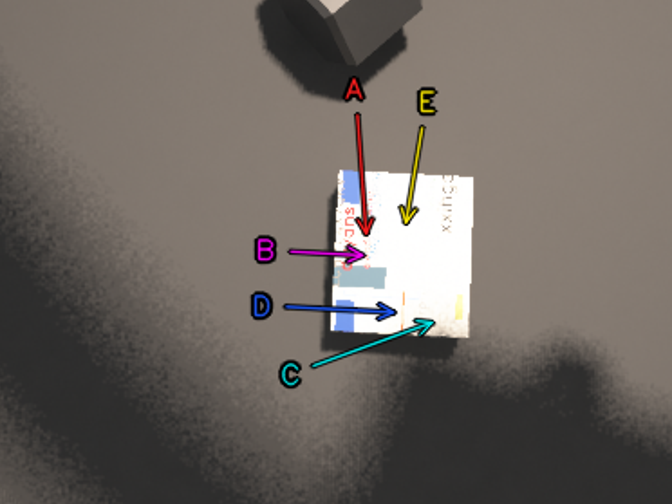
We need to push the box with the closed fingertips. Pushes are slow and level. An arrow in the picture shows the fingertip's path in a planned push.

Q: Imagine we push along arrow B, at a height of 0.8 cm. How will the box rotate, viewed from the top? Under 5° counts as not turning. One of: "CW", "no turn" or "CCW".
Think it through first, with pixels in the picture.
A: The push goes from [290, 251] to [362, 255].
In the picture, it goes mostly right.
The center of mass is at [400, 256].
The push's line passes through the center of mass.
Pushing right, through the center of mass, slides it with almost no turn.
Answer: no turn
